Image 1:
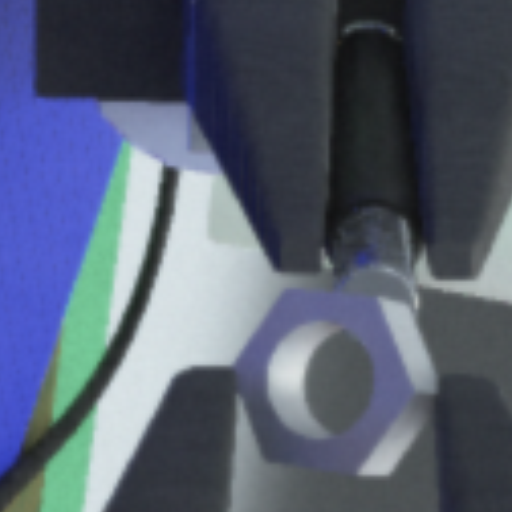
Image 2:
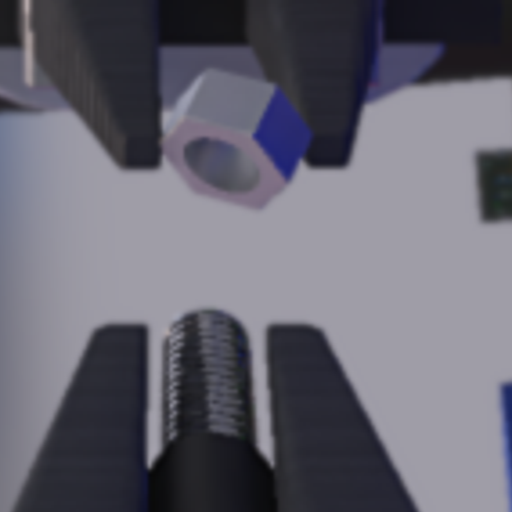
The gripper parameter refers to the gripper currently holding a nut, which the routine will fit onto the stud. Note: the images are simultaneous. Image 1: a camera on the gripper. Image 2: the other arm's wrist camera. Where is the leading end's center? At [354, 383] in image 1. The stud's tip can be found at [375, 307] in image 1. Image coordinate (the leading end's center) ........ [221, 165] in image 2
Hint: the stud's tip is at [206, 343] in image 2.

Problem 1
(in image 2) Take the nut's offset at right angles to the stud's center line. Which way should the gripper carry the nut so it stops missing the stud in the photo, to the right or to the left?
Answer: It should carry it to the left.
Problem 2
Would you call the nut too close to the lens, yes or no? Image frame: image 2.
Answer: Yes
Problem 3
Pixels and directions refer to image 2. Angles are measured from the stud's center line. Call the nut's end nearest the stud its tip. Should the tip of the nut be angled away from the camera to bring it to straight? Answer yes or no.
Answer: no
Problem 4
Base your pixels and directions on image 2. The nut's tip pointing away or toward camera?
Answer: away
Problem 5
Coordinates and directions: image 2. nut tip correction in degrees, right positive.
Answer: 23
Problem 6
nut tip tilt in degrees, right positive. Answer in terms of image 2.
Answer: -23
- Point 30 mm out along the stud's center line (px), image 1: [378, 451]
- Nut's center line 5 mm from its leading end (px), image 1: [329, 380]
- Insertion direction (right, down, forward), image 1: [0.04, -0.25, 0.97]
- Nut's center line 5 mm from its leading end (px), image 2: [239, 129]
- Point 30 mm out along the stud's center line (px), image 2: [201, 177]
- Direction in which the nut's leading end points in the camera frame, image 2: [-0.38, 0.72, -0.58]
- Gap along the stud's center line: 26 mm
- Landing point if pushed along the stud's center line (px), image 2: [229, 308]
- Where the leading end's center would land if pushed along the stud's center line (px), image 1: [354, 268]
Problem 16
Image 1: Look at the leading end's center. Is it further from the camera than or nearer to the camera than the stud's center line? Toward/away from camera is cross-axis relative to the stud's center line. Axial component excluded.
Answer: Nearer
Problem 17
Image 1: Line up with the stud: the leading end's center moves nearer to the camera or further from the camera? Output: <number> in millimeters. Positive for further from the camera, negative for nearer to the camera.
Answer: 4
